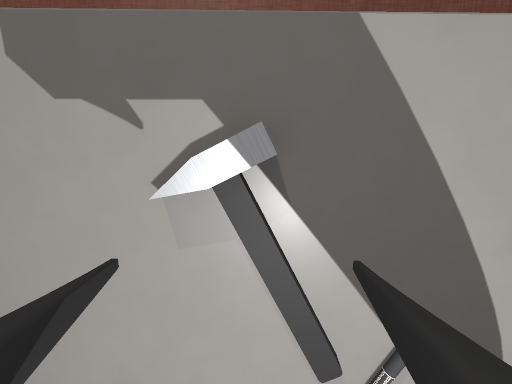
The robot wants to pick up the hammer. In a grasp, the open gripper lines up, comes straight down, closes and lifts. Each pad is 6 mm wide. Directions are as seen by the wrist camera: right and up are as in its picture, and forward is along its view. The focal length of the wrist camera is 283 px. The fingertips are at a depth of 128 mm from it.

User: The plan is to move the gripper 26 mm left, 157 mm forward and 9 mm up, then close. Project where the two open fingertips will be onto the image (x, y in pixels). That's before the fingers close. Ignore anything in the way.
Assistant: (168, 214) and (273, 215)

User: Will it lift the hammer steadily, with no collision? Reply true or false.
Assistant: false

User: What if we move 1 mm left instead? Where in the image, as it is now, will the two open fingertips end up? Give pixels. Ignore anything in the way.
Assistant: (115, 263) and (350, 265)

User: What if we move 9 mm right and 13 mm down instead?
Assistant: (138, 291) and (373, 293)

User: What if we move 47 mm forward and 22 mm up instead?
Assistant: (155, 208) and (326, 209)
